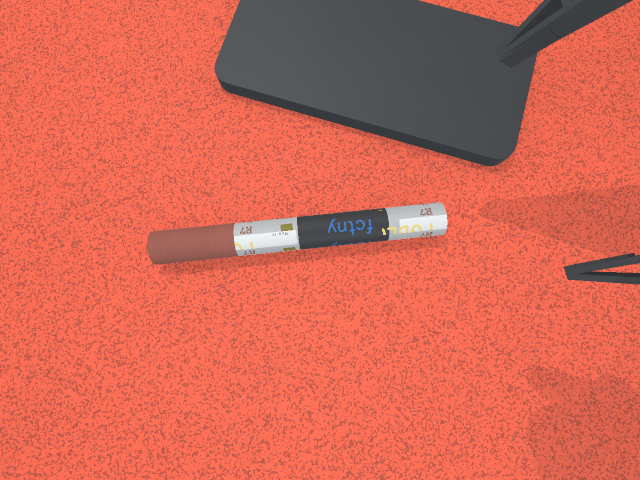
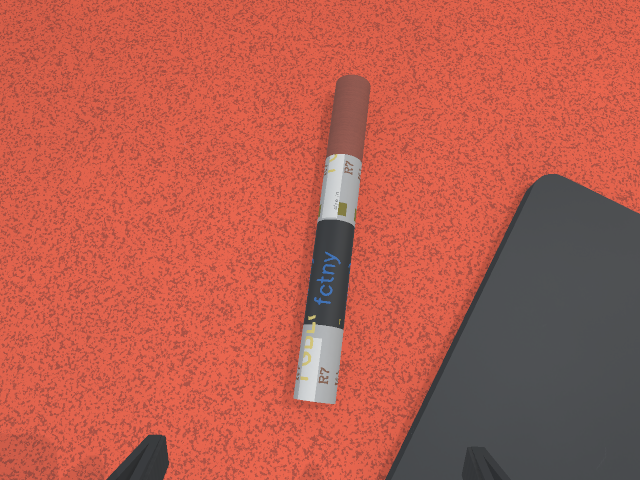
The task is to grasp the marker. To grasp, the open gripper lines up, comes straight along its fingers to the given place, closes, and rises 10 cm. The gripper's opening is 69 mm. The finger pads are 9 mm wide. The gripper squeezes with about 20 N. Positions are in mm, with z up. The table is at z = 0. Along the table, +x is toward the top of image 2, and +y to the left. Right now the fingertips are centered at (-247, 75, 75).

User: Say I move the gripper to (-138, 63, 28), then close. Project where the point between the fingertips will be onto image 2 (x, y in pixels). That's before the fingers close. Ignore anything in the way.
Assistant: (347, 141)

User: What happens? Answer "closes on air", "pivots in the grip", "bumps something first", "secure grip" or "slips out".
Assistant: closes on air

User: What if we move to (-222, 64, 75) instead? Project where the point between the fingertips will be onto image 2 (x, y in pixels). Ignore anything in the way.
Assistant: (360, 347)

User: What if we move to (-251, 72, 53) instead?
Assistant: (325, 460)

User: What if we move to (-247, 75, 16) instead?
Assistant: (316, 431)

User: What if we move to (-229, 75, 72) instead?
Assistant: (315, 375)
